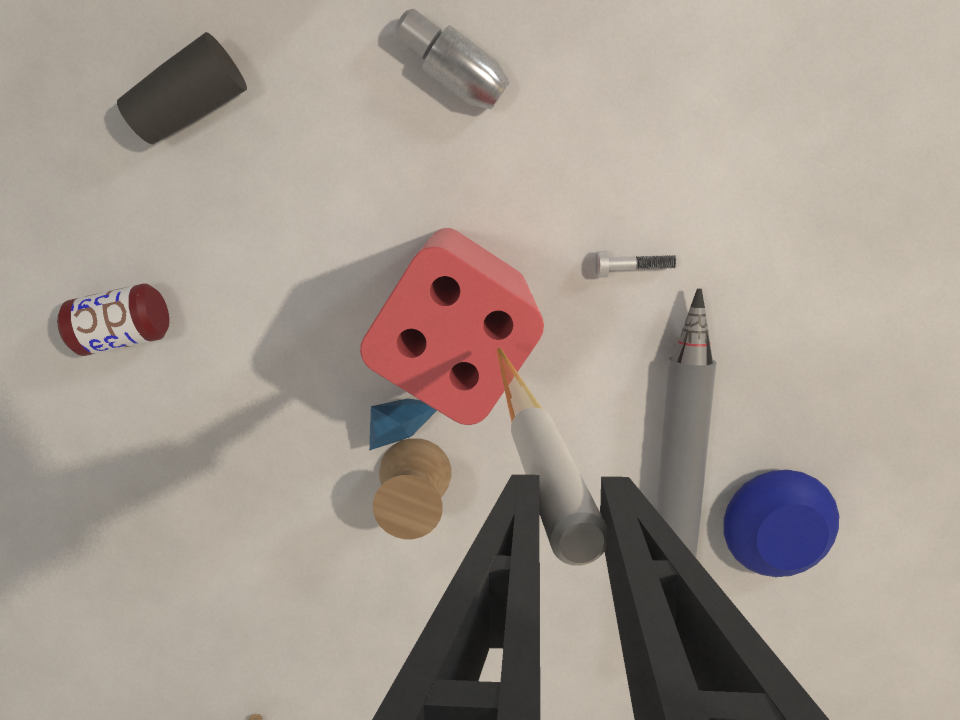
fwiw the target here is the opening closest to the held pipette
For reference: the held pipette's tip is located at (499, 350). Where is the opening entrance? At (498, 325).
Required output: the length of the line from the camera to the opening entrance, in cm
19.6 cm
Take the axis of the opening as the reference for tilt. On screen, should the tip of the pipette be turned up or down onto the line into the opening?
down
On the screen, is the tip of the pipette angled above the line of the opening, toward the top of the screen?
Yes
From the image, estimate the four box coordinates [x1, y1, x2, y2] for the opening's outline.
[483, 310, 513, 339]
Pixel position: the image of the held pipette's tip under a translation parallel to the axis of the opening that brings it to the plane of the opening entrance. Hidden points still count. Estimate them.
(498, 340)
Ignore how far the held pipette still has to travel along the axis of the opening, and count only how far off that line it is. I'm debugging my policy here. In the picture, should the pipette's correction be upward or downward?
Upward
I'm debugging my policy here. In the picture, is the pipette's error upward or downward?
Downward
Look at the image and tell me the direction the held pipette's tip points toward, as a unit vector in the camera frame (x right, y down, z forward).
[-0.10, -0.29, 0.95]
